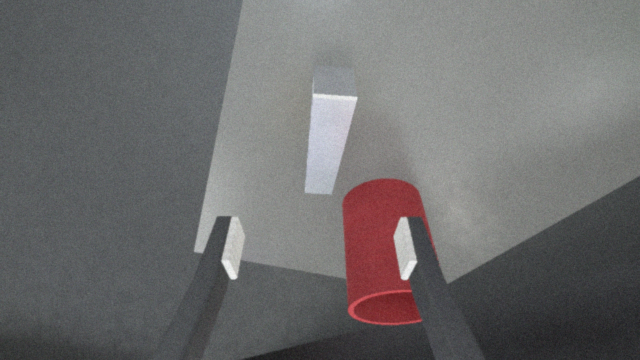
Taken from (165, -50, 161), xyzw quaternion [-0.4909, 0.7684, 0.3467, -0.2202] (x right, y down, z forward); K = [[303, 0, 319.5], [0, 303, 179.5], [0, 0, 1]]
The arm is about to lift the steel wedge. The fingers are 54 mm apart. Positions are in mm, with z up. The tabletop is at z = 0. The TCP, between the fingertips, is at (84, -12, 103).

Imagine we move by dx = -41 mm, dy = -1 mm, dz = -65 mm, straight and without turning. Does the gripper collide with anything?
No

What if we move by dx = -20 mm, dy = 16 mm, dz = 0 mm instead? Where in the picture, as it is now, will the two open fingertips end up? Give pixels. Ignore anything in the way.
(237, 259) and (369, 259)

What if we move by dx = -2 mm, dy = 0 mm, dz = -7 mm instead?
(248, 212) and (394, 212)

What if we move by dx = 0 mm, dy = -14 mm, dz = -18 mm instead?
(280, 177) and (424, 177)

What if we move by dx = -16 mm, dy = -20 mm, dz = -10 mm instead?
(314, 213) and (454, 213)

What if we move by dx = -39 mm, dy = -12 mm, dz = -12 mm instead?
(320, 240) and (440, 240)

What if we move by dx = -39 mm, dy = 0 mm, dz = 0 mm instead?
(295, 270) and (418, 271)

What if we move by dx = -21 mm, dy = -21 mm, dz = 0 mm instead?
(320, 240) and (465, 241)
